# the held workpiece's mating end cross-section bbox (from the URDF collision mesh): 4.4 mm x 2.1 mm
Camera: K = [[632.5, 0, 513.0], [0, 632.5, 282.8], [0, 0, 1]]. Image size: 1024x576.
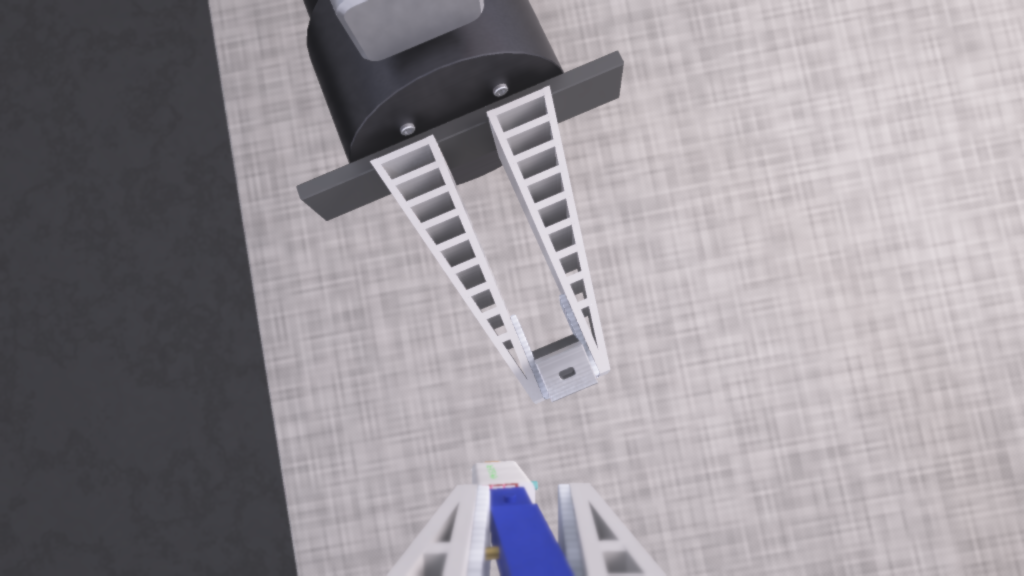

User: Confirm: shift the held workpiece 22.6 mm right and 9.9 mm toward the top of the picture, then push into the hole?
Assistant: Not yet. Swing the held workpiece's back end 6.8° left and 2.9° toward the bottom of the picture, pivoting on its tip. Twist it 21.9° counterclockwise, as seen from its back end. Then make that move, and slide it straight in.
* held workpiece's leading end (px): (492,465)
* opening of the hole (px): (567,373)
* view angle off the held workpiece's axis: 17.3°
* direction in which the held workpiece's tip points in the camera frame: [-0.14, 0.00, 0.99]
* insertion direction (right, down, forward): [-0.03, -0.05, 1.00]
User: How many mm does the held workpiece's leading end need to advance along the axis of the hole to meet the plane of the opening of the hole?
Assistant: Unclear when looking along the axis: probably 50 to 71 mm. A side view would settle it.
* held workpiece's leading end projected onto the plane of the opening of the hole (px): (493,406)
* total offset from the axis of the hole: 24.6 mm
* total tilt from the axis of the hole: 7.4°
